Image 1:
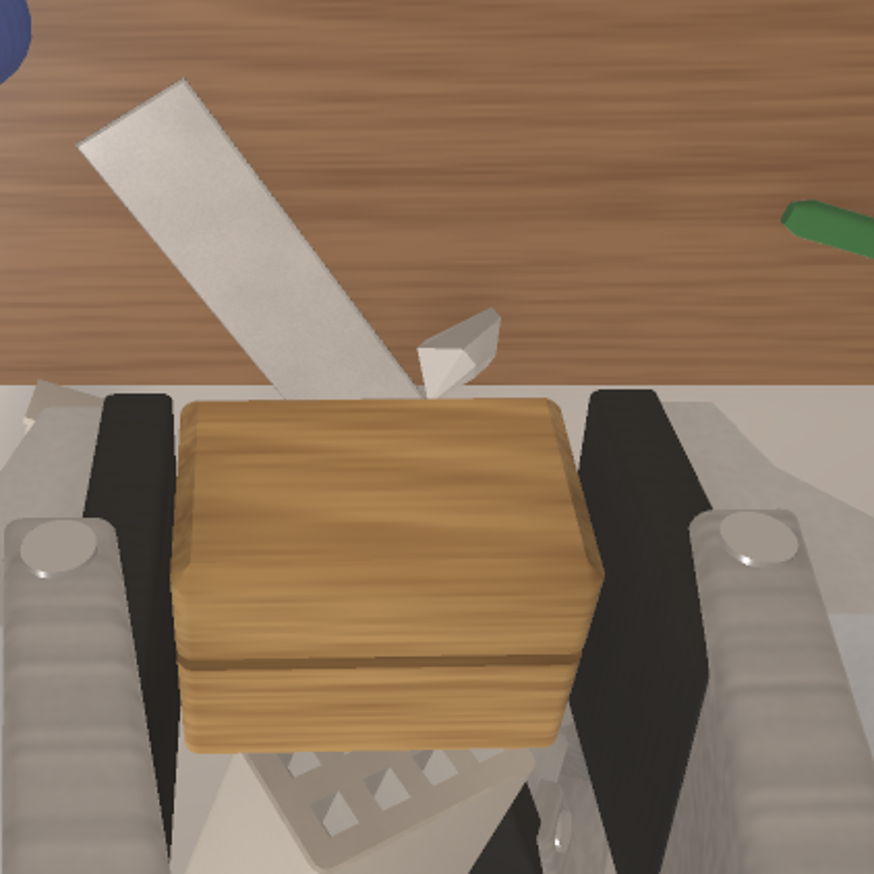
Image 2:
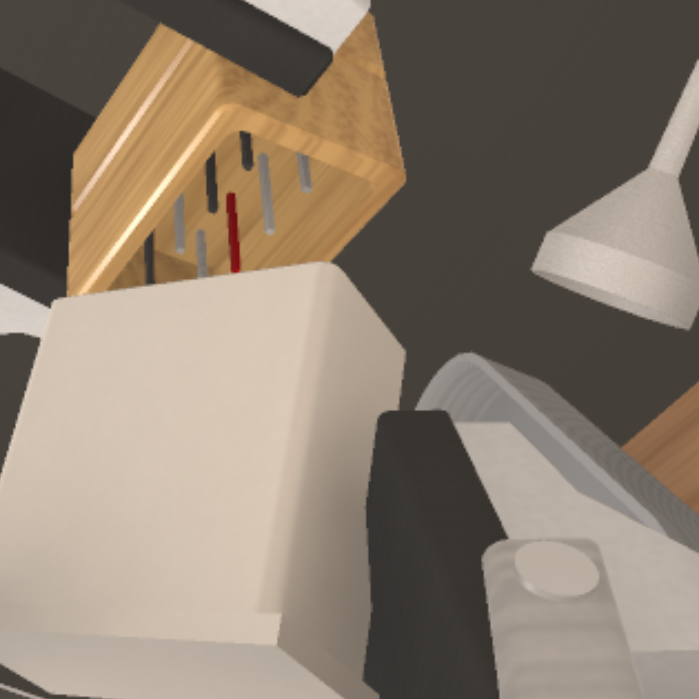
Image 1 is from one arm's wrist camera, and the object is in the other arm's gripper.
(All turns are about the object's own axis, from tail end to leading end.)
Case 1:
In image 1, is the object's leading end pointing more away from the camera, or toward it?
toward
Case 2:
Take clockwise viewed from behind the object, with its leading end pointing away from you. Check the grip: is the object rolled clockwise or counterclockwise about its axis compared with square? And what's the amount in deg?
35° counterclockwise
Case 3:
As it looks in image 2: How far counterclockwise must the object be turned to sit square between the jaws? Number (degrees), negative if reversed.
-35
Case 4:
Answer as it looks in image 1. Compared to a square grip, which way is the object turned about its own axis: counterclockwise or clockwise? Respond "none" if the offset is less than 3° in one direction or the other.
clockwise
